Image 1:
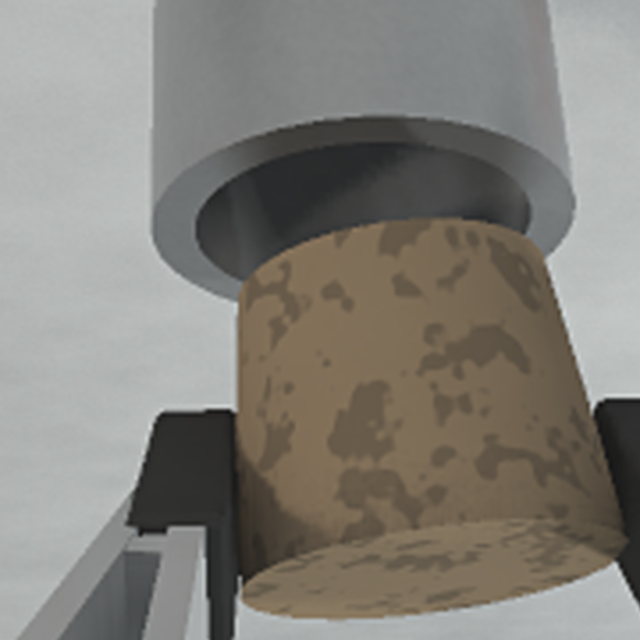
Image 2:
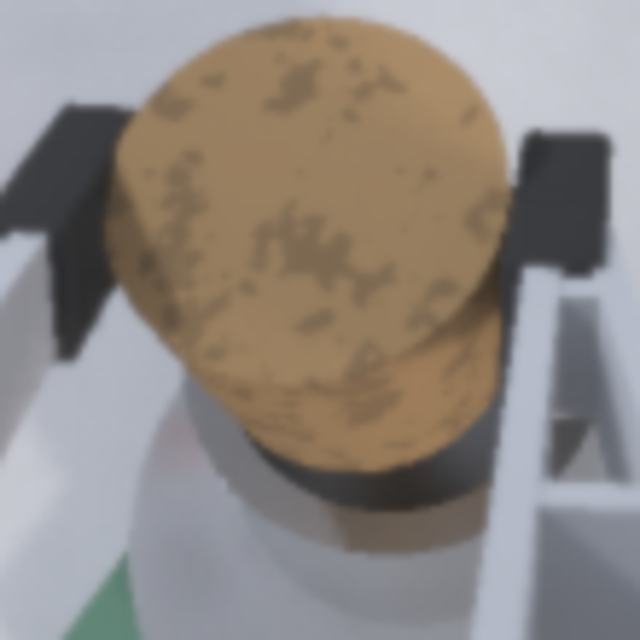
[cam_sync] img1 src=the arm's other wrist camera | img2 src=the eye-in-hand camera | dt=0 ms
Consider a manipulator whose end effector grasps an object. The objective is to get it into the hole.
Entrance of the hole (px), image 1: x=363, y=229
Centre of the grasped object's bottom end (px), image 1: x=391, y=289
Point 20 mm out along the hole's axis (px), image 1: x=377, y=470
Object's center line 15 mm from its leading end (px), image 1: x=419, y=475
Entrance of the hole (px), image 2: x=392, y=351
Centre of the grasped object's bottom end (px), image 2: x=360, y=324
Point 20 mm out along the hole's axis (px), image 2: x=366, y=248
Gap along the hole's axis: 5.4 mm
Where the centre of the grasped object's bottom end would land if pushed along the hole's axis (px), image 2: x=368, y=350
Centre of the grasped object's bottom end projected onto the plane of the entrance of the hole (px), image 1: x=387, y=228
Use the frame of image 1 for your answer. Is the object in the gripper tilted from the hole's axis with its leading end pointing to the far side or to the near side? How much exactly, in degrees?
2 degrees to the near side
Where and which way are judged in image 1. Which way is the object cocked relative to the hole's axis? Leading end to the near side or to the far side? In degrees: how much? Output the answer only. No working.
2 degrees to the near side
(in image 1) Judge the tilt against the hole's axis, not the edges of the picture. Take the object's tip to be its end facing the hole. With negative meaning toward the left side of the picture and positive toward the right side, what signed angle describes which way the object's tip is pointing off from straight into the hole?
-4°
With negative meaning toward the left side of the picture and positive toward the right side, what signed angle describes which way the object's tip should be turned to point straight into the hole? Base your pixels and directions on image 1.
+4°
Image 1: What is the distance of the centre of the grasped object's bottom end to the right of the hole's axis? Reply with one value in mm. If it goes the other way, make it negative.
1.9
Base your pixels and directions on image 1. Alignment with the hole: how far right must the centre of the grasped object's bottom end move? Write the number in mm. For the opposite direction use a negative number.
-1.9
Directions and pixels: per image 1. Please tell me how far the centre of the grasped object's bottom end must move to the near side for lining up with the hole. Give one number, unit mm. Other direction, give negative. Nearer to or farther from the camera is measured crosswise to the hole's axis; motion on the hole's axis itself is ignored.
0.1
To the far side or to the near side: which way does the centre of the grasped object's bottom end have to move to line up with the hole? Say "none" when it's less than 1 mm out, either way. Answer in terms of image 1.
none
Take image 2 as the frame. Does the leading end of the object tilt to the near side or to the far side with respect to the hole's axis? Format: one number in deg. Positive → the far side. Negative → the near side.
-3
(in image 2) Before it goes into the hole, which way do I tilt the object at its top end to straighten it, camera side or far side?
Camera side
